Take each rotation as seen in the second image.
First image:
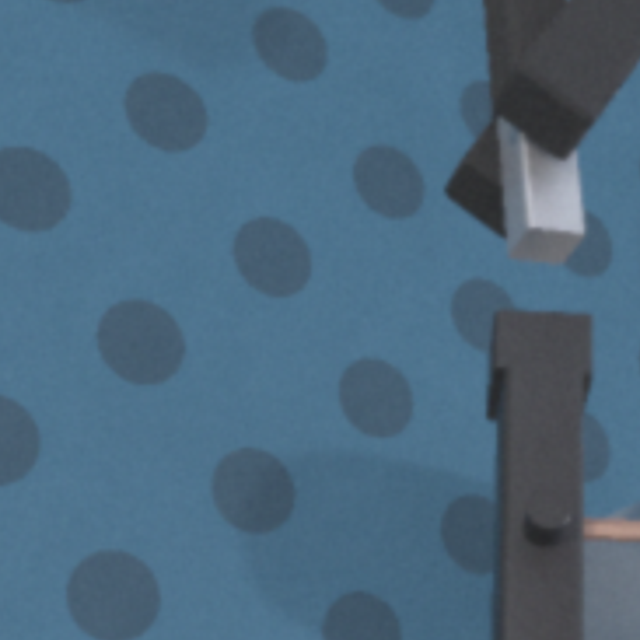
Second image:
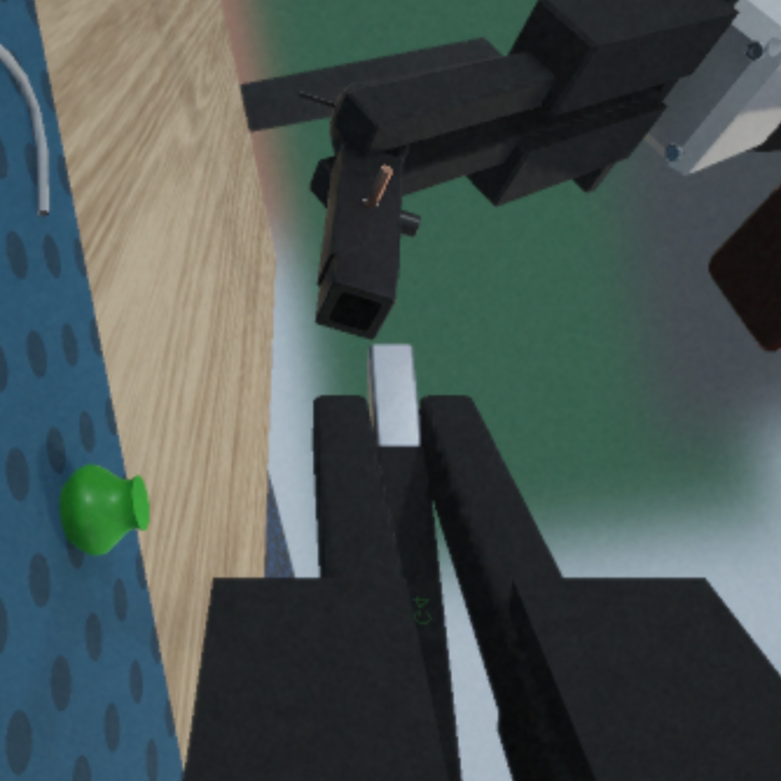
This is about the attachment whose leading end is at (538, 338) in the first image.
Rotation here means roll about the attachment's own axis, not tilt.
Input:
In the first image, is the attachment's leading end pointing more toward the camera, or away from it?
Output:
Away

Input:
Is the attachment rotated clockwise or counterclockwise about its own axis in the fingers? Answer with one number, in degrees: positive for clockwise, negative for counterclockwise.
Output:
0

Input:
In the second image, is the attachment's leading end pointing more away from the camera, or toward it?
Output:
Toward
